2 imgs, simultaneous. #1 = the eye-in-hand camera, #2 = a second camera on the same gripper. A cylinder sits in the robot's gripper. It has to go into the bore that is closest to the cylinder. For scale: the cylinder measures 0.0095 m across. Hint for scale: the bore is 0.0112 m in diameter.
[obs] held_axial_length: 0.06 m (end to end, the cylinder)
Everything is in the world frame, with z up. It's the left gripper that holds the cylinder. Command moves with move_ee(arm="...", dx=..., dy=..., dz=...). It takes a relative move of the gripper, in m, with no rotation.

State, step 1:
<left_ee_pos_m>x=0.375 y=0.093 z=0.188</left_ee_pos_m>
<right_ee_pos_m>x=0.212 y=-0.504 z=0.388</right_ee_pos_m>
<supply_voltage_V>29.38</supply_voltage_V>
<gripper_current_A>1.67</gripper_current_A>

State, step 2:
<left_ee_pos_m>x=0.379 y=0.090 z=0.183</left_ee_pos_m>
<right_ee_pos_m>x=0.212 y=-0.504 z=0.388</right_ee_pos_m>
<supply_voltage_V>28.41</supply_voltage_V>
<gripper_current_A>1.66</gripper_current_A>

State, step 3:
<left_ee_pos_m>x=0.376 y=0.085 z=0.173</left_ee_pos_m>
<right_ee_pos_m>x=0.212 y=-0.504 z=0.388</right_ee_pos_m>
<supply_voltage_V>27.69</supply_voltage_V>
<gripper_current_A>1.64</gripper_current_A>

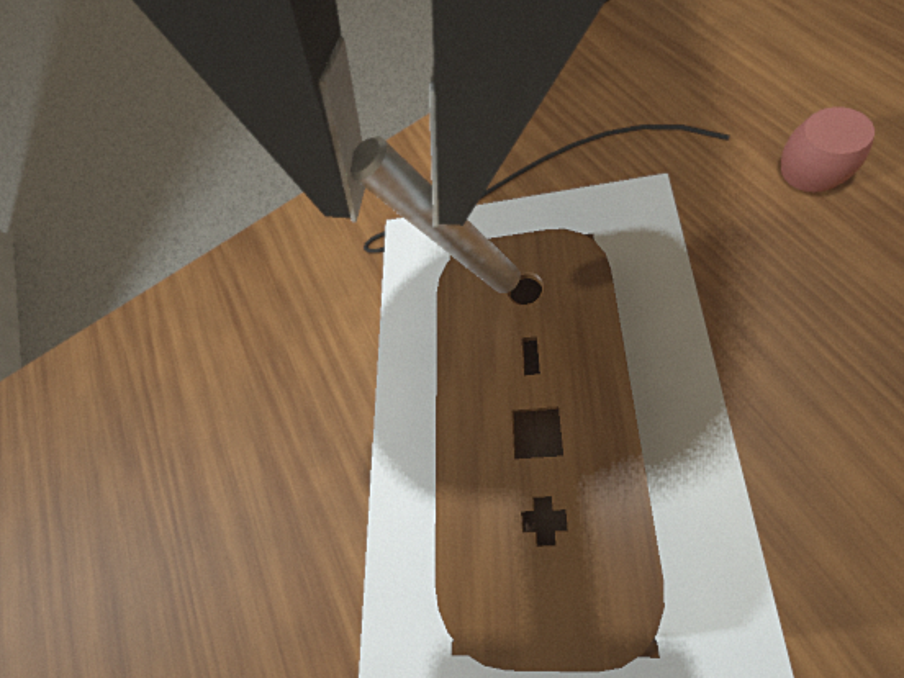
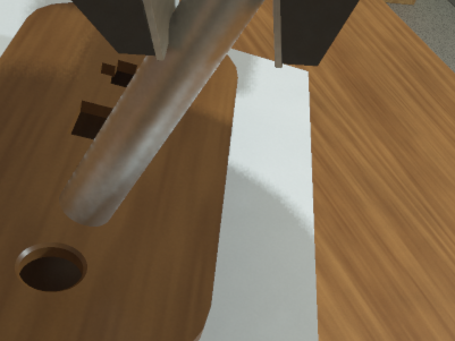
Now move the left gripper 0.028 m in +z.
move_ee(arm="left", dx=0.000, dy=0.000, dz=0.028)
